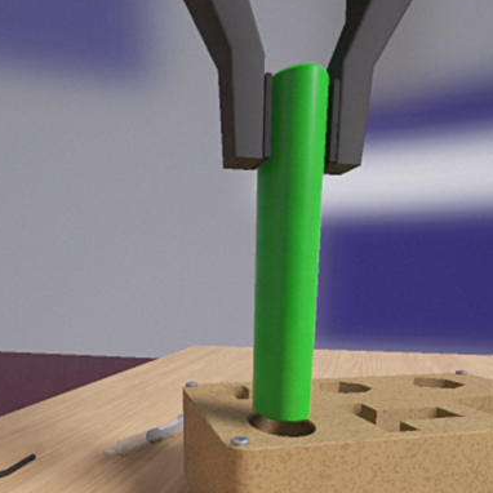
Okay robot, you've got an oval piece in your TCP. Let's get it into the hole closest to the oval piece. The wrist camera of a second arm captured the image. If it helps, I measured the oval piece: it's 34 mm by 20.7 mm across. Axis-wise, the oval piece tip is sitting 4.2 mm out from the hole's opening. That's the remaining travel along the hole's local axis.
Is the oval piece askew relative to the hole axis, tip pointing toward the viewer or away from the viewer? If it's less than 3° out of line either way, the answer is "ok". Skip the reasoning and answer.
ok
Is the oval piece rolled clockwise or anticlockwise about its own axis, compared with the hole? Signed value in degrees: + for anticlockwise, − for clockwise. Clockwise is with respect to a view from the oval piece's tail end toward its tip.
0
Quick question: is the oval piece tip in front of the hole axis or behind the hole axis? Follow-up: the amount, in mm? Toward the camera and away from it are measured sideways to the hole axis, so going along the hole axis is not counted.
behind, 0.6 mm
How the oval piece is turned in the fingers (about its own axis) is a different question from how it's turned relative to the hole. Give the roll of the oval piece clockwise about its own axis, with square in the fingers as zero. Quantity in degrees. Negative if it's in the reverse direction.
0
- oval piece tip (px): [279, 411]
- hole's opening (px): [280, 422]
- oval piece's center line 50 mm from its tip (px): [284, 280]
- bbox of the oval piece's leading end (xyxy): [254, 402, 306, 422]
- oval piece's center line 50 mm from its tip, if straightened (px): [284, 280]
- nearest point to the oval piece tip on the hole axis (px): [280, 412]
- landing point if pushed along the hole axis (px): [279, 421]
